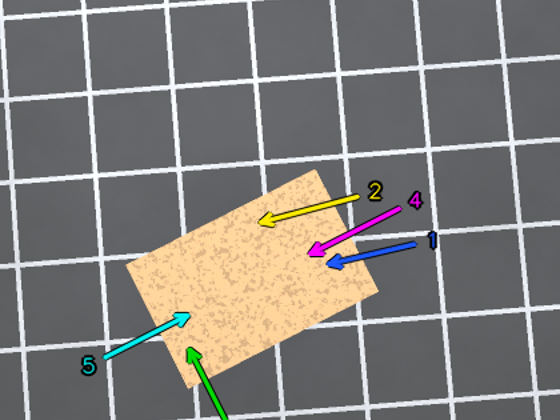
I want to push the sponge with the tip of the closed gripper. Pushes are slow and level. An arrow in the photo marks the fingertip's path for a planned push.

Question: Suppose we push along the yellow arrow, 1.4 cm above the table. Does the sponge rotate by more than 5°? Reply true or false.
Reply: true

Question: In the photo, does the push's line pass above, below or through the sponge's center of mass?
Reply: Above it

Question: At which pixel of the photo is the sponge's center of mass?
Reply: (251, 281)

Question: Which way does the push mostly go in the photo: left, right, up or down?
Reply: left

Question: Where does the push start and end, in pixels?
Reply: From (357, 196) to (261, 222)
